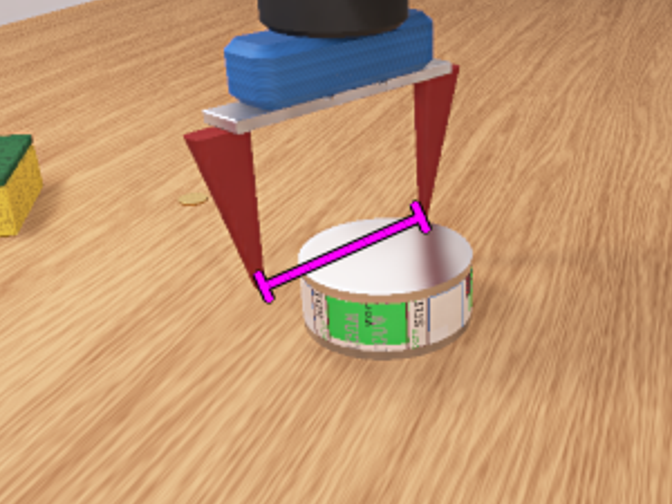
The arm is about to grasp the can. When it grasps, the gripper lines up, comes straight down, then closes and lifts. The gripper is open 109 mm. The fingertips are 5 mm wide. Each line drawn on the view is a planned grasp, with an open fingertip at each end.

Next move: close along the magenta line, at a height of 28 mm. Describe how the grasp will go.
It slips out as the fingers close.
